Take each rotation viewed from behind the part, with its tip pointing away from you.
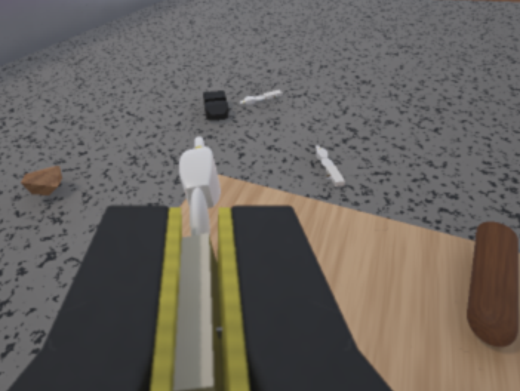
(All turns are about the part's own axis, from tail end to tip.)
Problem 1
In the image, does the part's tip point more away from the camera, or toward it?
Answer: away
